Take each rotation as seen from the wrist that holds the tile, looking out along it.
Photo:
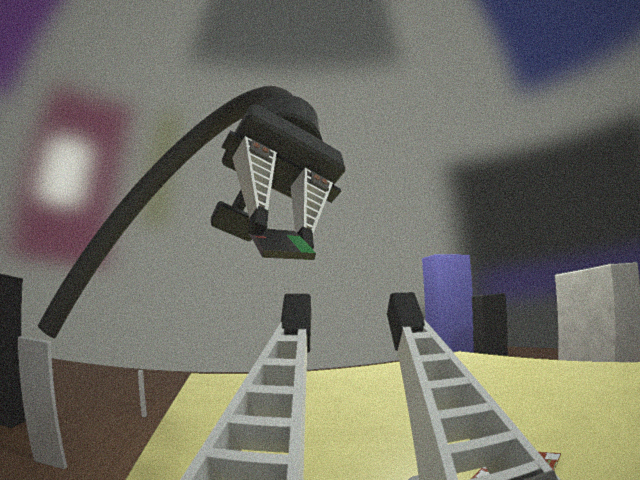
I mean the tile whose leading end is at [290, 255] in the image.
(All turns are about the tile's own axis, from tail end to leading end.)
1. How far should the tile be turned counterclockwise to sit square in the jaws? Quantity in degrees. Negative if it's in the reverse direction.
18
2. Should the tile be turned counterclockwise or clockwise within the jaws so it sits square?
Counterclockwise
